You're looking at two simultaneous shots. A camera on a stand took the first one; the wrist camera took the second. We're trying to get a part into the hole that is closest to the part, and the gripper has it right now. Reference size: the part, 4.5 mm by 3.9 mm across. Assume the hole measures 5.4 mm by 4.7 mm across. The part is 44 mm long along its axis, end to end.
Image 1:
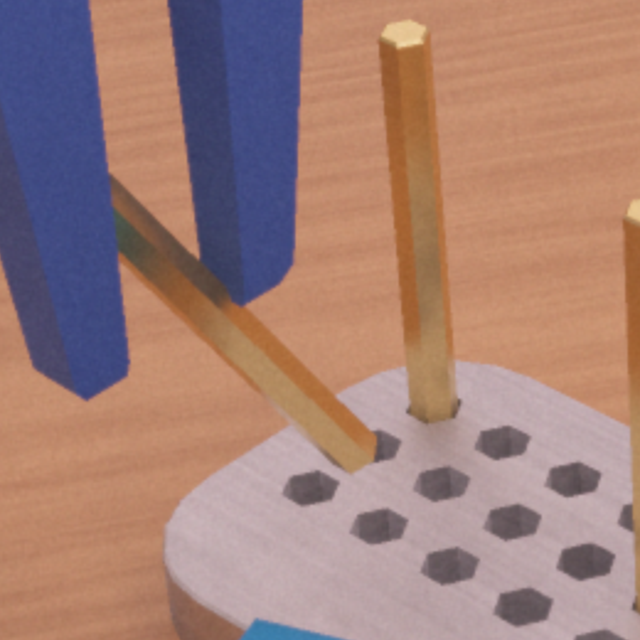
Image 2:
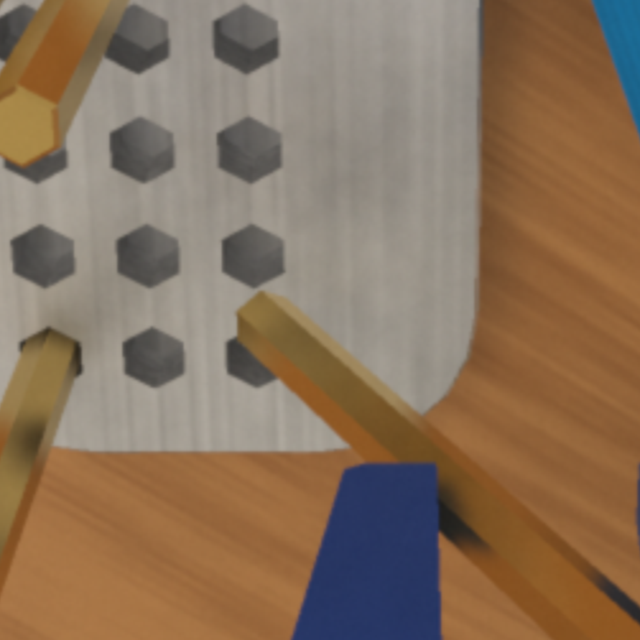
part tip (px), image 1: (356, 452)
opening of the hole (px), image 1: (379, 526)
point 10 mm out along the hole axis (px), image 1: (370, 434)
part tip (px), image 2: (259, 316)
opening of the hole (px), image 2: (253, 256)
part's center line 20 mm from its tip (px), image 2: (407, 451)
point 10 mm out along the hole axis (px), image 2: (241, 318)
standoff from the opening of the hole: 8.4 mm
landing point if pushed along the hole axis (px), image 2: (268, 264)
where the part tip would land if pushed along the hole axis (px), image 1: (364, 529)

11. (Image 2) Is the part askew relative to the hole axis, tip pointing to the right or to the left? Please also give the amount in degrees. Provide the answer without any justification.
left, 31°

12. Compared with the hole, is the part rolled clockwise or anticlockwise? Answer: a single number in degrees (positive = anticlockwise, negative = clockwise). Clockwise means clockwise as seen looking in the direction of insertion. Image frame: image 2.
0

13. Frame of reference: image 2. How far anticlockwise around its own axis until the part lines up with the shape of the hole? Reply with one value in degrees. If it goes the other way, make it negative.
0
